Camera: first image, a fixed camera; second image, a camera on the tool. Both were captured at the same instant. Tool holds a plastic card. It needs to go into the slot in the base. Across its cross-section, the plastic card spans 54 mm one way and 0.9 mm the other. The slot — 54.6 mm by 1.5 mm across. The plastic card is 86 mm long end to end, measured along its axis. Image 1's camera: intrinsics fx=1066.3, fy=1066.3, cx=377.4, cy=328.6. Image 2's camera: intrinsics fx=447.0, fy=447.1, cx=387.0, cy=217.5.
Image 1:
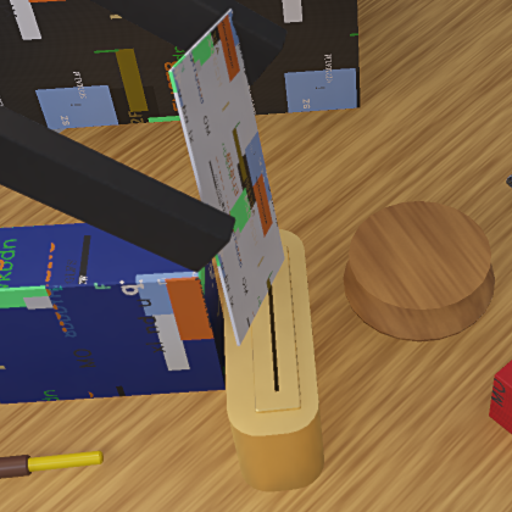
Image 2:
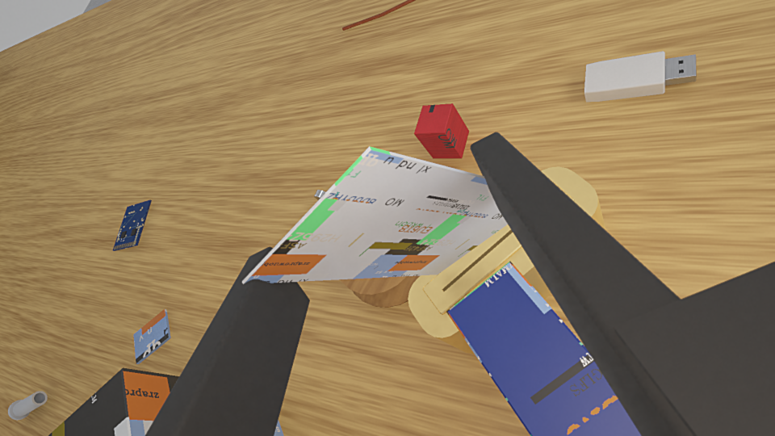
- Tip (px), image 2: (488, 237)
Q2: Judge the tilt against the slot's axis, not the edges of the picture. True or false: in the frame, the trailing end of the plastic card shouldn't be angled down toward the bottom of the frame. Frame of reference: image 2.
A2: True
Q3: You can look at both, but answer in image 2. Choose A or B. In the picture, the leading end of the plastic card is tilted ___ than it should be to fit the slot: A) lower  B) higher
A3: B
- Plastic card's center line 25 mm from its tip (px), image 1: (246, 230)
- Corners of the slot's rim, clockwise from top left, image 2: (443, 288), (545, 199), (547, 201), (445, 290)
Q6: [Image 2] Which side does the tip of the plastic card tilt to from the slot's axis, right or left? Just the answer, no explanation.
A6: Right
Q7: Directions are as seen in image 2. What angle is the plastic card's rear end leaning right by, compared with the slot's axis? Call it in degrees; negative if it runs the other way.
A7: -15
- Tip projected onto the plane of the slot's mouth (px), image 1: (266, 323)
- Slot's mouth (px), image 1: (272, 323)
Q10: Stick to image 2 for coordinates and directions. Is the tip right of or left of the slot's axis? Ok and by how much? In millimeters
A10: 1.0 mm right
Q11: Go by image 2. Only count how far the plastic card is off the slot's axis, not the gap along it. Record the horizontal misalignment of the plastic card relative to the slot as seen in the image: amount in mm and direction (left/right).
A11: 1.0 mm right
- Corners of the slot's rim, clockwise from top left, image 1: (266, 262), (270, 262), (279, 389), (274, 389)
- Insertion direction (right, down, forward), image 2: [0.47, 0.40, 0.78]
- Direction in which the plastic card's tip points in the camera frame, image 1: [0.14, 0.84, 0.52]
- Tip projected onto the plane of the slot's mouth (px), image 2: (497, 249)
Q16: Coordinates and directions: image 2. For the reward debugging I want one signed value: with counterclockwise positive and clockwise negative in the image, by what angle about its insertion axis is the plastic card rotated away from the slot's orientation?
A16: -15°
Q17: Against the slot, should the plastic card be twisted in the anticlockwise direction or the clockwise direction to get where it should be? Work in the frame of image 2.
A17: anticlockwise
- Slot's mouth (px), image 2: (494, 245)
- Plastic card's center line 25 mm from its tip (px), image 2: (449, 234)
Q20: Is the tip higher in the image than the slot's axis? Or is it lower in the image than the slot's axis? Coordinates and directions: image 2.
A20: Lower
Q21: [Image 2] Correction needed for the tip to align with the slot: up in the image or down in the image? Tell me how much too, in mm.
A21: 1.7 mm up
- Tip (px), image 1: (262, 299)
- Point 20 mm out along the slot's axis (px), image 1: (266, 285)
